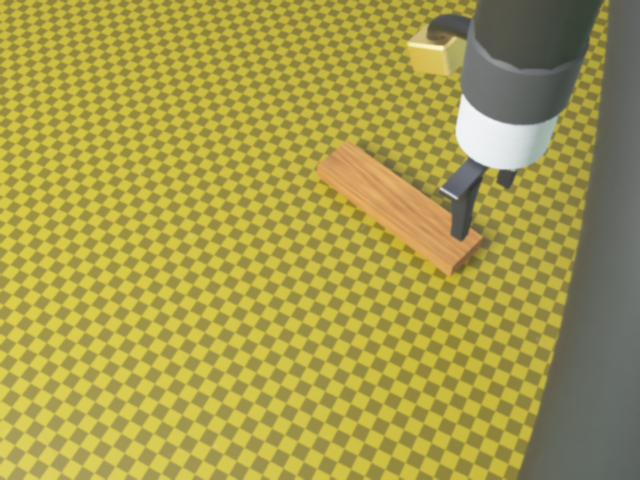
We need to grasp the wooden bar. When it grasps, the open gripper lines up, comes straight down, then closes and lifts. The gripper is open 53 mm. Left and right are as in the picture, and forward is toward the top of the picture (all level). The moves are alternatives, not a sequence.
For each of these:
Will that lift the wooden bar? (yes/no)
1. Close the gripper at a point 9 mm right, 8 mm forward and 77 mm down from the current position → no
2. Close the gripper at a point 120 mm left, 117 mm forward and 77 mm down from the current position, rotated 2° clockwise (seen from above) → no
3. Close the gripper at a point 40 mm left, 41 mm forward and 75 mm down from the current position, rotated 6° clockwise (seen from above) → yes
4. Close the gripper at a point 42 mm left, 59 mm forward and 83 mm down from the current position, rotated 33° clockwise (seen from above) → no
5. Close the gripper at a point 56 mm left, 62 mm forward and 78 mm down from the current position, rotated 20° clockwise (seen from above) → yes
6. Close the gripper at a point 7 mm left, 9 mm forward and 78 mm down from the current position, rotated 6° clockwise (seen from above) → yes
